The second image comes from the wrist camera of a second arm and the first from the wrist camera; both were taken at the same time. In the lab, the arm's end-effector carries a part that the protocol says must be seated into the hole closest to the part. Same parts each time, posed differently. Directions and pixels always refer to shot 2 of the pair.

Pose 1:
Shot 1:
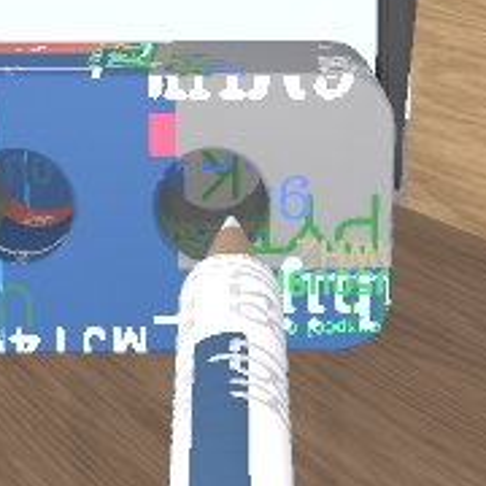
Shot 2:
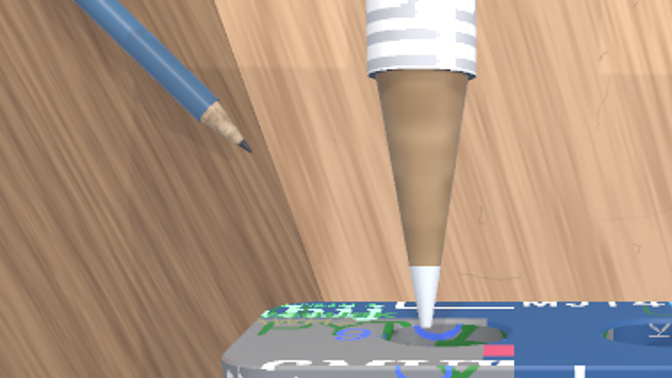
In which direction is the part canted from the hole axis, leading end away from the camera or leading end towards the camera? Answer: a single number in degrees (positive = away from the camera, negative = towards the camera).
-8.4
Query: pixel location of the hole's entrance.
[445, 331]
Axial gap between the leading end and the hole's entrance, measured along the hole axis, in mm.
0.2 mm

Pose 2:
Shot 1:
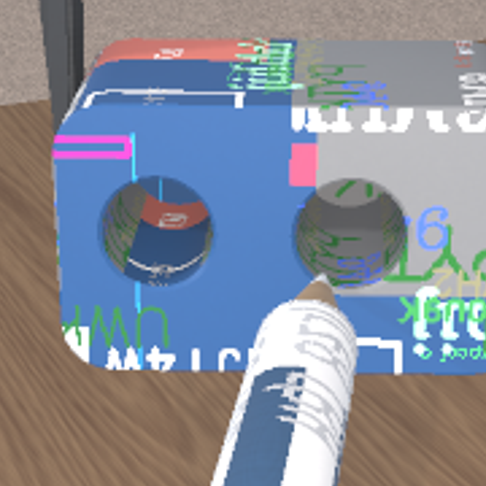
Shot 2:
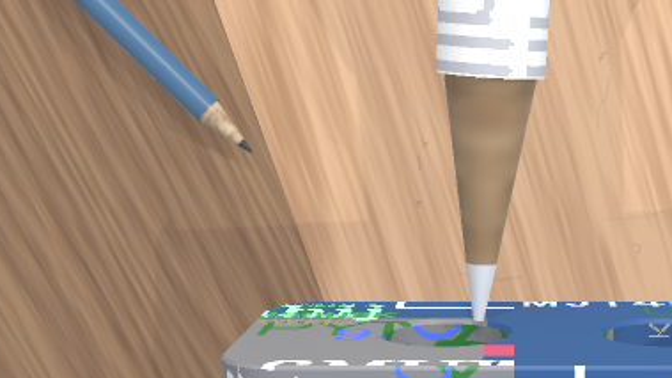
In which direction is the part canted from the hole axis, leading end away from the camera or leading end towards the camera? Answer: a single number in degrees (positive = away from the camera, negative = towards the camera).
+2.5
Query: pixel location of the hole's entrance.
[445, 331]
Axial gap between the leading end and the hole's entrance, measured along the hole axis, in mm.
0.2 mm

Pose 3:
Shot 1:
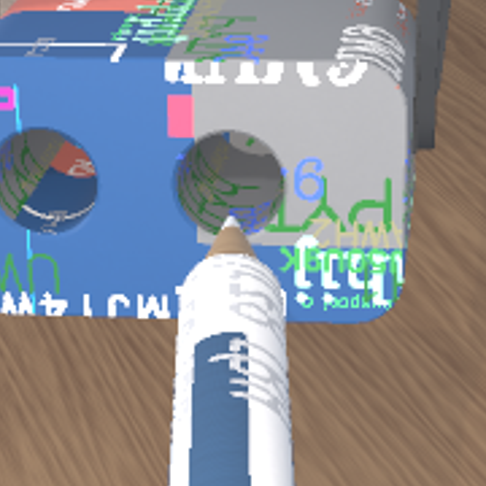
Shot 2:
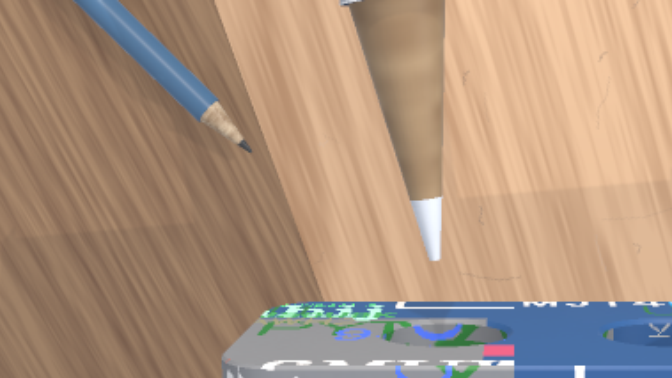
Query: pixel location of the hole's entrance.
[445, 331]
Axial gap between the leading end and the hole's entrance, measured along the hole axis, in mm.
7.6 mm

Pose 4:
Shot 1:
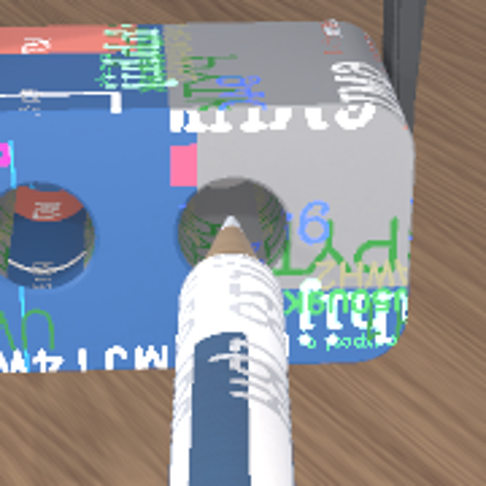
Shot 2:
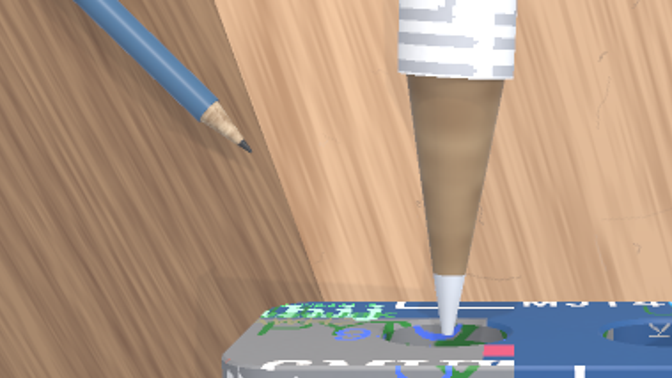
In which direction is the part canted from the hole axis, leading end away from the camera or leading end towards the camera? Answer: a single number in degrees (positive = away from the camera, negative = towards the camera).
+2.0
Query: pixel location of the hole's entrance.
[445, 331]
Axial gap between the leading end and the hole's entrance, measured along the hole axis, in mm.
0.2 mm

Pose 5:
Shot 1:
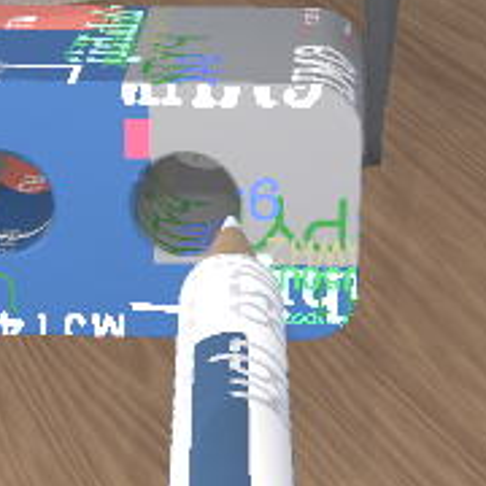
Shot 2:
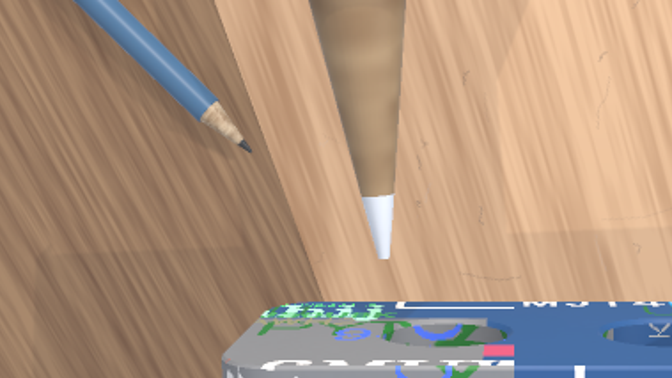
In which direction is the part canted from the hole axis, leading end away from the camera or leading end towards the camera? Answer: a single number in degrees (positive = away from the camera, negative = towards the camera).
+0.8
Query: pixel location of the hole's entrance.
[445, 331]
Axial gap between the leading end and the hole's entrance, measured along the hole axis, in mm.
8.2 mm
